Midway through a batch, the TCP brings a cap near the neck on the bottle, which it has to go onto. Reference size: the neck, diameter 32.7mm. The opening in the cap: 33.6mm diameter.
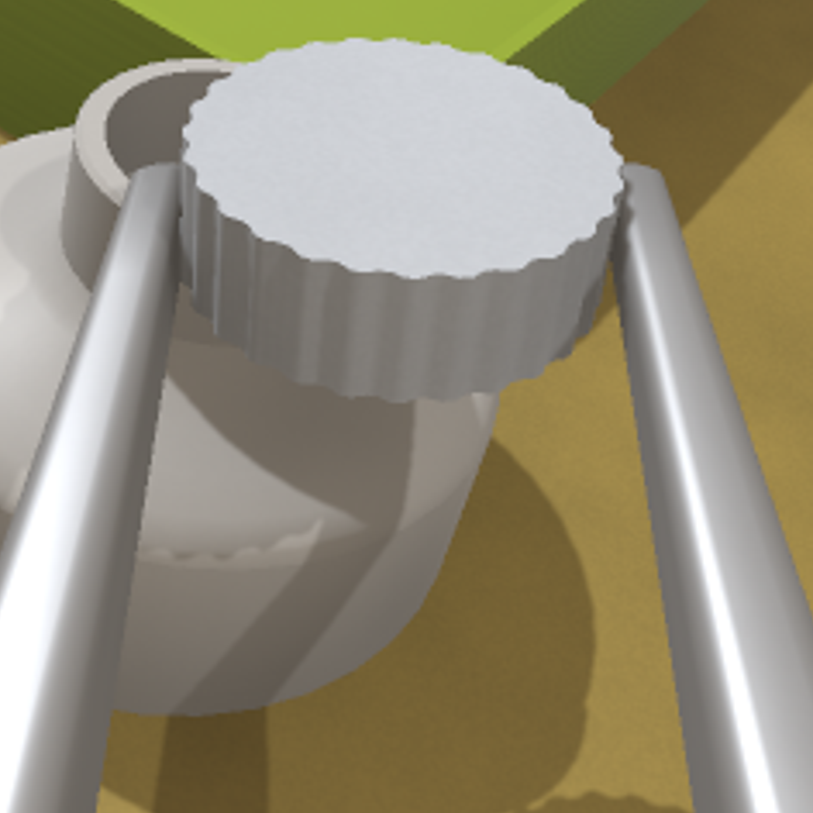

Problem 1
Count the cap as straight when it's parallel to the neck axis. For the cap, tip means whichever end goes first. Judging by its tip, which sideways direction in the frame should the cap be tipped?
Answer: Left

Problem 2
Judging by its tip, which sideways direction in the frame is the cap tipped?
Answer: Right

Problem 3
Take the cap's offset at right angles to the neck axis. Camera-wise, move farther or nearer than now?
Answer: Farther

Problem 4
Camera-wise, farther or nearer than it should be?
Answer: Nearer

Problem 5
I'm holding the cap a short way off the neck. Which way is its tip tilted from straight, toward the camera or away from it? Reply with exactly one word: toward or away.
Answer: toward

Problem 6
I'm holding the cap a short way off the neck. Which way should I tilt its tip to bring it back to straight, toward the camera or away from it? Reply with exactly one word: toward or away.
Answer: away

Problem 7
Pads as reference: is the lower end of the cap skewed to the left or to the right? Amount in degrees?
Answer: Left, 5 degrees
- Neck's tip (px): x=234, y=144
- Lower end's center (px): x=391, y=262
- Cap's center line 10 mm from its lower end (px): x=401, y=170
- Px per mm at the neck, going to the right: 9.7
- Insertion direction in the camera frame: [-0.23, 0.78, 0.58]
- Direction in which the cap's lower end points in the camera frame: [-0.09, 0.83, 0.55]
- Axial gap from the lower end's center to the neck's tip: 8.6 mm
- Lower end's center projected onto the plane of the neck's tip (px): x=370, y=331
